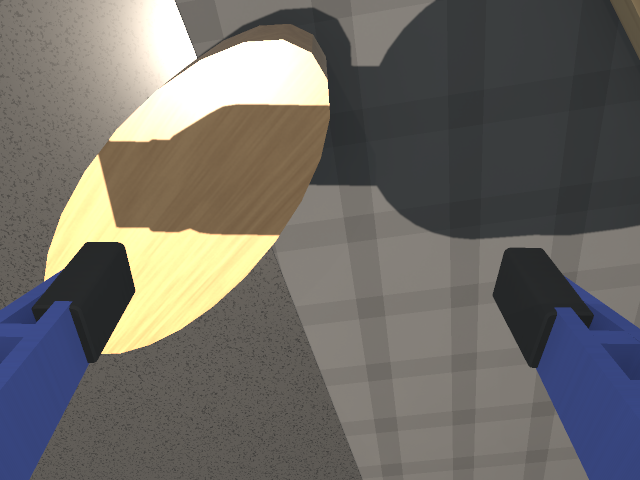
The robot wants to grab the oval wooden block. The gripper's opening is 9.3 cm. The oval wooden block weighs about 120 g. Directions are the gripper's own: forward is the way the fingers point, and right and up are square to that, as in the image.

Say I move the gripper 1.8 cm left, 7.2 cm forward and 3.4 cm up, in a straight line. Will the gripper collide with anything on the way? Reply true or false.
true

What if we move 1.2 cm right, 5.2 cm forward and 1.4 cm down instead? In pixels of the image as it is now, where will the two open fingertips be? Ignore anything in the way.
[221, 217] and [474, 221]

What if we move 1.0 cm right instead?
[172, 270] and [537, 274]
